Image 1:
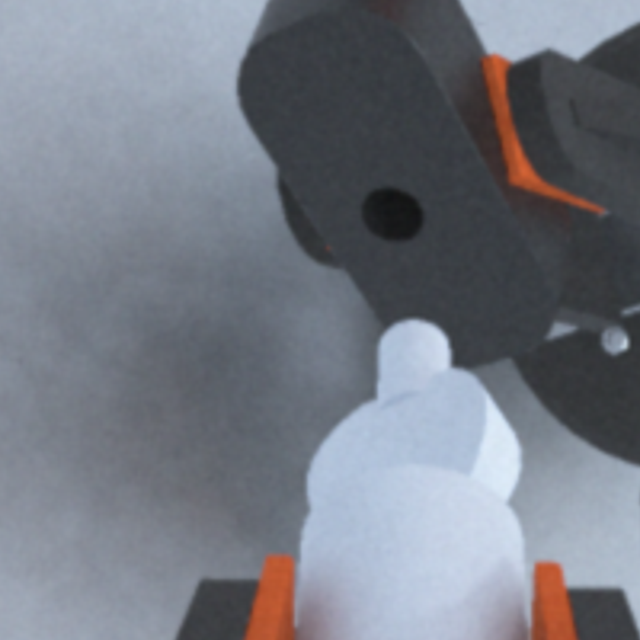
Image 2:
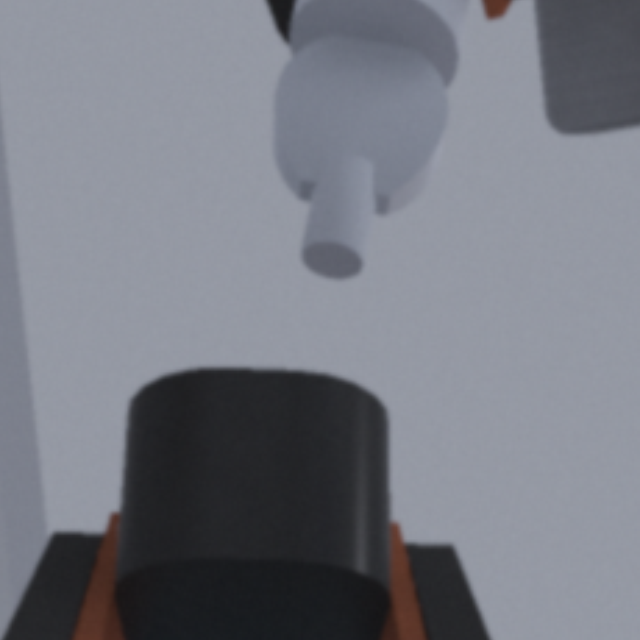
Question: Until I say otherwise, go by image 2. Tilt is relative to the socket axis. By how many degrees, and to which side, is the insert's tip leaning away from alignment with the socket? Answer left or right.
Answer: 9 degrees, left

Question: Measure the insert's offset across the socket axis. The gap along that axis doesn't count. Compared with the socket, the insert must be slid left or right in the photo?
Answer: Left

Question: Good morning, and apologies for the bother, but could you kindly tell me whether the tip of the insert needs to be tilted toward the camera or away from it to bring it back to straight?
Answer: Toward

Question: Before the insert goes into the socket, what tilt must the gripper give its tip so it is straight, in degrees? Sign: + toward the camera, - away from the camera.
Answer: +2°

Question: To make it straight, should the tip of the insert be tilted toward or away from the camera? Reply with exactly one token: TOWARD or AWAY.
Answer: TOWARD

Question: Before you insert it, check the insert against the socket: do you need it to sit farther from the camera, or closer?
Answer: Closer

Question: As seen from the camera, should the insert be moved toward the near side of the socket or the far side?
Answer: near

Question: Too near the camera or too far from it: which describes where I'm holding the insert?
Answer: Too far from it.
